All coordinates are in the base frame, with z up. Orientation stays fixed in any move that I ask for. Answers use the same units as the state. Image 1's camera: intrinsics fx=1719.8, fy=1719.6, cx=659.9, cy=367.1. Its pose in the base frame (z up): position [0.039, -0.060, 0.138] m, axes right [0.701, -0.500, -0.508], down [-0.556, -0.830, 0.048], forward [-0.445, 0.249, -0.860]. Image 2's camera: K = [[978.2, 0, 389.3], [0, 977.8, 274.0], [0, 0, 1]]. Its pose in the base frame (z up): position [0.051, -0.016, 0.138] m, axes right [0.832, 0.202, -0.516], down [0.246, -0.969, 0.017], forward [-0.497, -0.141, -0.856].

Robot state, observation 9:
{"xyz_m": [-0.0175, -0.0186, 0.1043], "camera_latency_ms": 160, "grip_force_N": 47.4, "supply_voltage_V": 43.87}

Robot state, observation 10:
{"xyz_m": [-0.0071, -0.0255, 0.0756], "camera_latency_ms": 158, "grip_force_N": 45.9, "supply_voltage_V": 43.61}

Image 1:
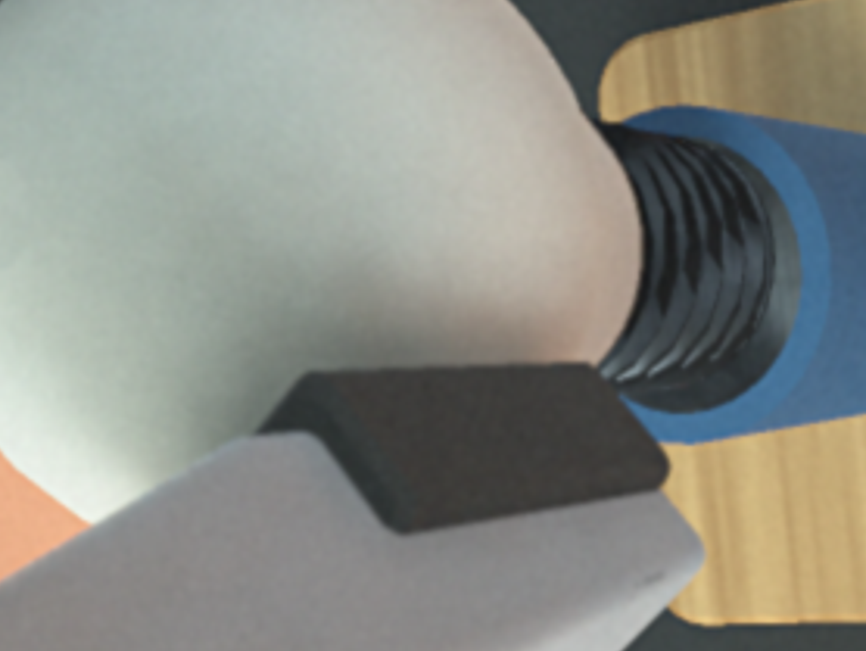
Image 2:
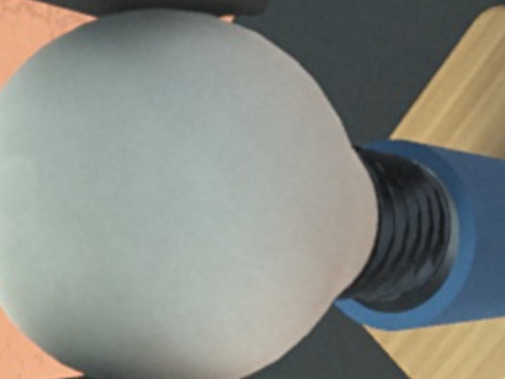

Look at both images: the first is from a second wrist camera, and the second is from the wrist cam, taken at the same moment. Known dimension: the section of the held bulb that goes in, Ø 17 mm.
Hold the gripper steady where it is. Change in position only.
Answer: [0.0000, 0.0000, 0.0000]

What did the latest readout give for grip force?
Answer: 45.9 N

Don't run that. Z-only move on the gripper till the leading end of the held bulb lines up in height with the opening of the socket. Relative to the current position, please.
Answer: [0.0000, 0.0000, -0.0004]
